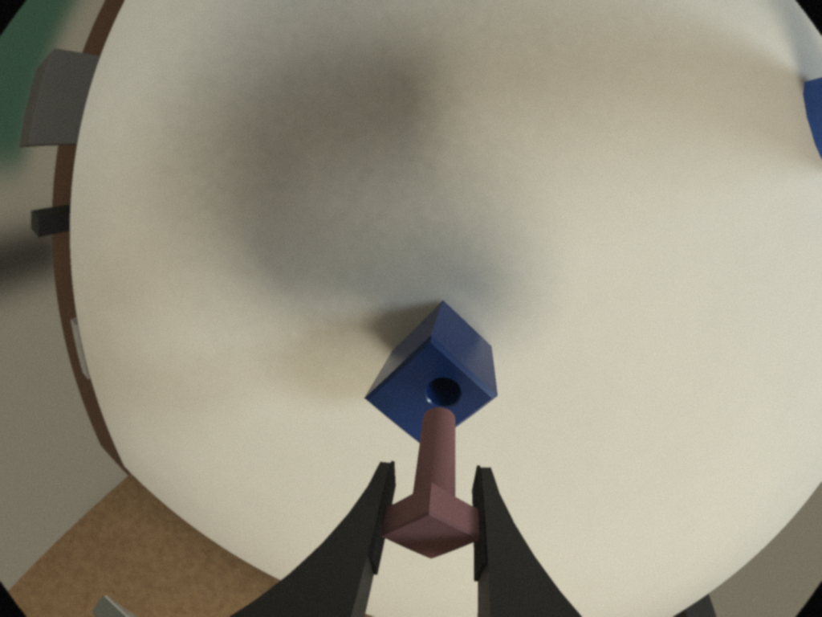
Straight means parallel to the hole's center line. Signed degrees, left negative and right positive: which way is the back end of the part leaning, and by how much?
+5°
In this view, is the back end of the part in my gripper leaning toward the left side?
No
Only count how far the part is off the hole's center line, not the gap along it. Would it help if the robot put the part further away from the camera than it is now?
No
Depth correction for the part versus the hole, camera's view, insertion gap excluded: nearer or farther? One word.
nearer
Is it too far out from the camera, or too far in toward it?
Too far out from the camera, 1 mm.
